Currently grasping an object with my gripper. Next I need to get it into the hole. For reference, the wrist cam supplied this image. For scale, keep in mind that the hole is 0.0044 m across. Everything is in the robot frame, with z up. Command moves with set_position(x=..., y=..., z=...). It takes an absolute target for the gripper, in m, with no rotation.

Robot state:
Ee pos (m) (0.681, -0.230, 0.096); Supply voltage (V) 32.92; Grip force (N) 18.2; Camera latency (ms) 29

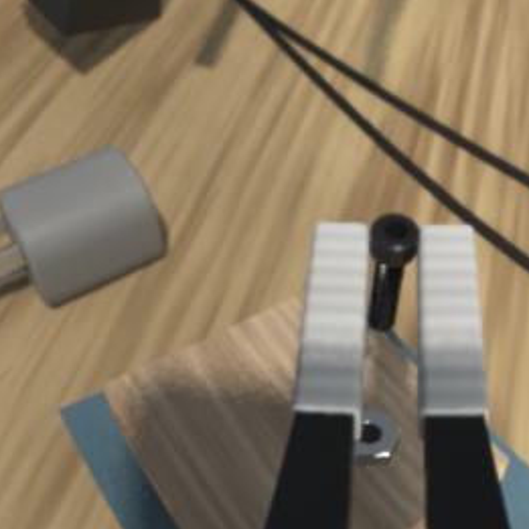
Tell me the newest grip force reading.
18.2 N
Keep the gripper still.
set_position(x=0.681, y=-0.230, z=0.096)
